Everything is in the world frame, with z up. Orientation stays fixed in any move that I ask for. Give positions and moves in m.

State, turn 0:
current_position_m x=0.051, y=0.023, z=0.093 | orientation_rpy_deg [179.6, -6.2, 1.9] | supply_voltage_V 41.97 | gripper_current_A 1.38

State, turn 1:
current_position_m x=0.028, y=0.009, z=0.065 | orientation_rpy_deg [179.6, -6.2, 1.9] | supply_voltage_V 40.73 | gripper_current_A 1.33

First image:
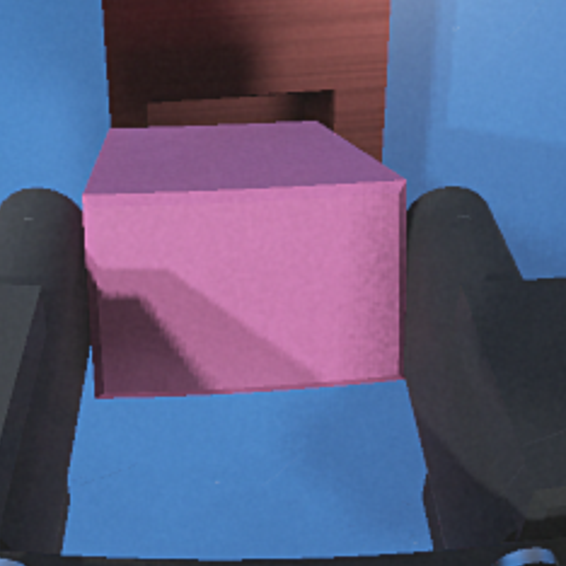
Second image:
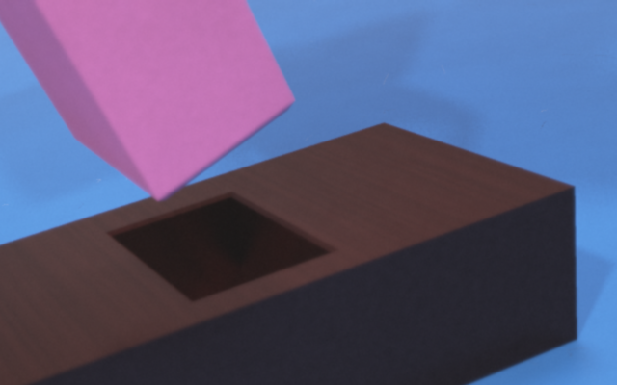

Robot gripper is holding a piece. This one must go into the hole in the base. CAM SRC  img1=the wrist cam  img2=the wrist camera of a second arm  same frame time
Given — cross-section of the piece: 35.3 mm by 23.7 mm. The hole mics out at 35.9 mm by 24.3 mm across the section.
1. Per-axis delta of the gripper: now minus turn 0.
x=-0.023, y=-0.014, z=-0.028
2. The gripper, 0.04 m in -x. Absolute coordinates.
x=-0.012, y=0.009, z=0.065
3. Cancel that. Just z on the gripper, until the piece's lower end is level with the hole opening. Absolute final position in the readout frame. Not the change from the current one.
x=0.028, y=0.009, z=0.042
